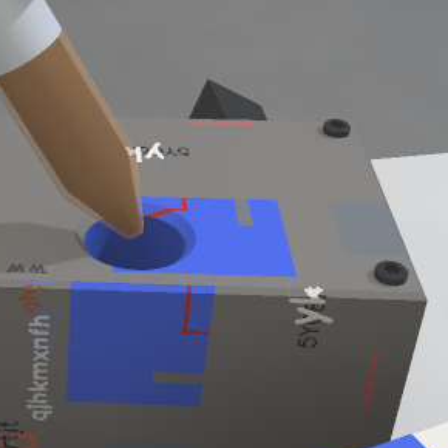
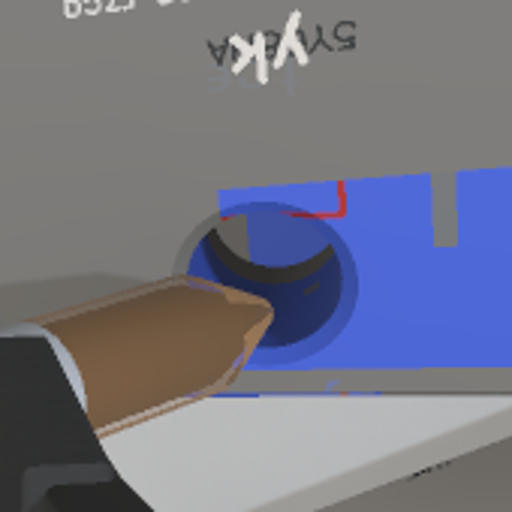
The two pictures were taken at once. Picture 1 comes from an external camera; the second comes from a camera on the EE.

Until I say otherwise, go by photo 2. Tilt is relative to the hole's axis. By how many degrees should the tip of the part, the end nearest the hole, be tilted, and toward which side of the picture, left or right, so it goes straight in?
32.2° to the left
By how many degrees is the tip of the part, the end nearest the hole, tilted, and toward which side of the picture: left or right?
32.2° to the right
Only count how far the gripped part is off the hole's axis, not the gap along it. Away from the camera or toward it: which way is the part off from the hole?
away
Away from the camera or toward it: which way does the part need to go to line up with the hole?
toward
